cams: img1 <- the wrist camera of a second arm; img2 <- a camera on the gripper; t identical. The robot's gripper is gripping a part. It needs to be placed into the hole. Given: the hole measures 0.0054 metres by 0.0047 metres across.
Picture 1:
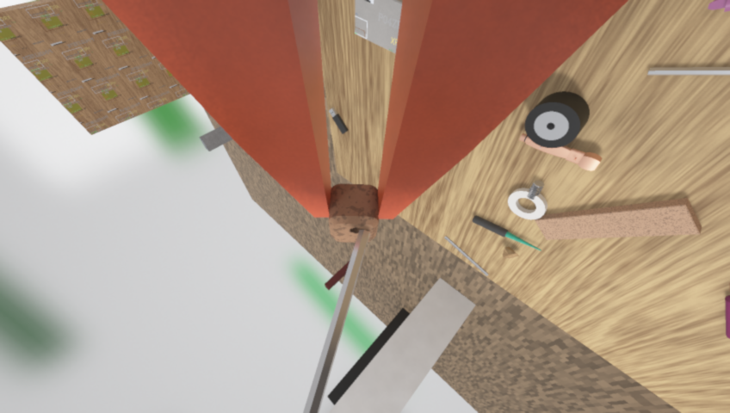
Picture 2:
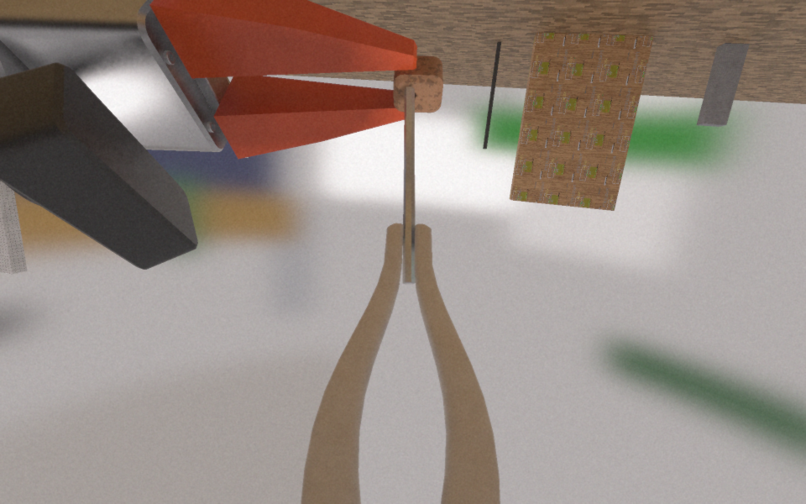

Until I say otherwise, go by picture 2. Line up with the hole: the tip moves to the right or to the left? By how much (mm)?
right, 1 mm
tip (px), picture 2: [409, 89]
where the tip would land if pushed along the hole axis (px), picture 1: [364, 230]

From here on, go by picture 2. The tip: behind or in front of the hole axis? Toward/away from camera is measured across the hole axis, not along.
in front
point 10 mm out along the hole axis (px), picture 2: [410, 110]
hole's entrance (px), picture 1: [356, 230]
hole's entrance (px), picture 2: [410, 95]
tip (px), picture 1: [364, 231]
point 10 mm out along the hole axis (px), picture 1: [355, 255]
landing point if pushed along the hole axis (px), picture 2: [409, 88]
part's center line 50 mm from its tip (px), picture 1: [320, 382]
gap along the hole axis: 1 mm

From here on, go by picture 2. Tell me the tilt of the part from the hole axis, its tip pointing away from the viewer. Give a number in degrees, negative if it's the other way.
-14.9

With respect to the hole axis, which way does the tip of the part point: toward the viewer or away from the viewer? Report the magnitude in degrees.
toward, 14.9 deg

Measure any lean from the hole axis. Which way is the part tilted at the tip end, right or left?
Left
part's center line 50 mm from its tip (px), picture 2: [409, 197]
